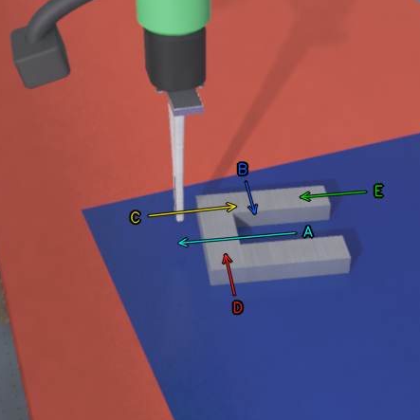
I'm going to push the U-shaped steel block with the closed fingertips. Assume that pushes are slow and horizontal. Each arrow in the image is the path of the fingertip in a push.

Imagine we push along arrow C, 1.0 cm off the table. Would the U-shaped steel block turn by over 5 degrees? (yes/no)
yes
